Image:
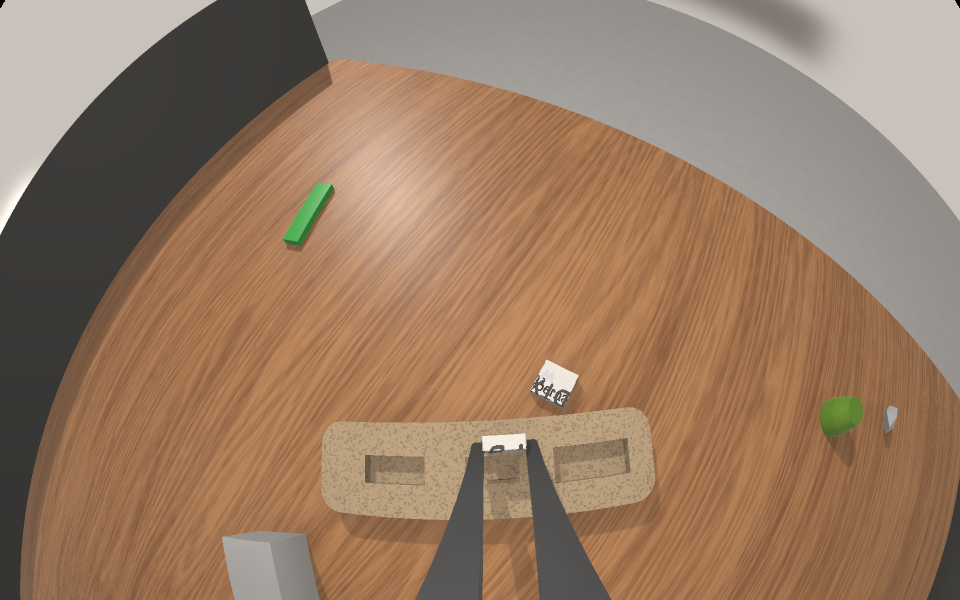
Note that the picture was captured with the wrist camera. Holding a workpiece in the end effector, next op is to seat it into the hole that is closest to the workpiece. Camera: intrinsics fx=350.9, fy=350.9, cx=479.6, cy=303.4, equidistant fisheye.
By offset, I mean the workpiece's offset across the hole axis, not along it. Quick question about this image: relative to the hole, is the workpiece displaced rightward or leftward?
It's displaced rightward.

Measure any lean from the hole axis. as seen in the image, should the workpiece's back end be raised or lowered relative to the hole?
it should be lowered.

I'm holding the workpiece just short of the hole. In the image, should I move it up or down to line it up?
down

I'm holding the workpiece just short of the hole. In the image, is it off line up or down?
up
